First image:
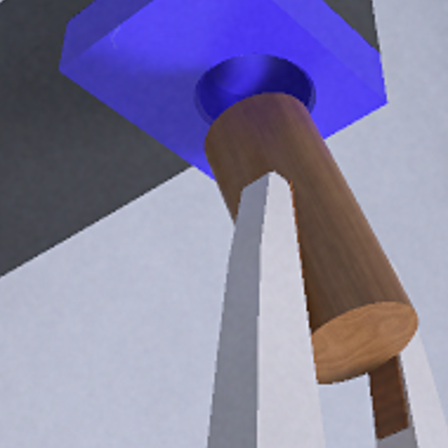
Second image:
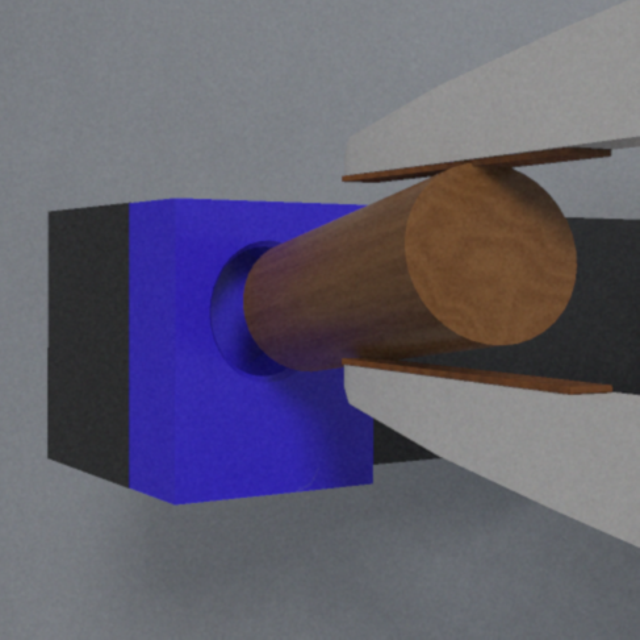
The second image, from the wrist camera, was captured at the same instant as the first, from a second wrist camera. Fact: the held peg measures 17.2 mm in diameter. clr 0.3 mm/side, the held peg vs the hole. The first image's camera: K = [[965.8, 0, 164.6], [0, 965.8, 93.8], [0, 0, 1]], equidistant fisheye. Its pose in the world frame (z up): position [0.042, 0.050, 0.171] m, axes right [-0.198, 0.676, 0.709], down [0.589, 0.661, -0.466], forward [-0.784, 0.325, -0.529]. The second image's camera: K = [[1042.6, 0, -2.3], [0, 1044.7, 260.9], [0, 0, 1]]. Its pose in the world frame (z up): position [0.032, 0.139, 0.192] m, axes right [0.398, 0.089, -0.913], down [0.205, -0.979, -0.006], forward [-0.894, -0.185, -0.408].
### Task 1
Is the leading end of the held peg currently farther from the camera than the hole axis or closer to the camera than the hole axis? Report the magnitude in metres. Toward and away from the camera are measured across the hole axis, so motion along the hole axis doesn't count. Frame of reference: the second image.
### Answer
0.000 m

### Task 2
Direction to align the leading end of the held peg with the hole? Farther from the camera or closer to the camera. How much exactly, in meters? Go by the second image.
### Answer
0.000 m

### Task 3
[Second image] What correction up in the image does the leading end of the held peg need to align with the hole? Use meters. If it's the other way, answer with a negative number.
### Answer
-0.001

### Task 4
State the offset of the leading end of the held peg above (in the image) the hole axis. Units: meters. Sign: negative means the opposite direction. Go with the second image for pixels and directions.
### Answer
0.001

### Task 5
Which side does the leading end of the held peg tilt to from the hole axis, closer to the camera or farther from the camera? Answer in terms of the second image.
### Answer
farther

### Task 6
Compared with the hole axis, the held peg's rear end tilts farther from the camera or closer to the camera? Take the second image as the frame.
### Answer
closer

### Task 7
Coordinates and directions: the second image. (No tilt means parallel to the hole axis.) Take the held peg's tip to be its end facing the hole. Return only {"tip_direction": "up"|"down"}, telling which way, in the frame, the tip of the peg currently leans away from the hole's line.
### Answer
{"tip_direction": "down"}

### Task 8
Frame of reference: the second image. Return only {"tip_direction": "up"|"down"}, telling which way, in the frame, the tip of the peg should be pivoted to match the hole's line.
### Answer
{"tip_direction": "up"}
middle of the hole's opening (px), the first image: x=255, y=98
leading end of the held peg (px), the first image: x=257, y=136
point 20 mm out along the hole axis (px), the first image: x=256, y=198
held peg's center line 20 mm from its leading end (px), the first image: x=303, y=231
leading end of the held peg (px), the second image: x=306, y=305
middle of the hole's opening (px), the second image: x=268, y=311
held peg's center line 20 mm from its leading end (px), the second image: x=383, y=283
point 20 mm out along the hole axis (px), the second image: x=377, y=317
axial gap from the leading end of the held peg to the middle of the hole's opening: 0.007 m
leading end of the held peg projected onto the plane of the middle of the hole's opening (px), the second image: x=271, y=303
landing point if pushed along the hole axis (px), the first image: x=257, y=103

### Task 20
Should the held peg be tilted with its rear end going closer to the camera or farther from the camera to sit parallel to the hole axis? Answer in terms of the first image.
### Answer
farther
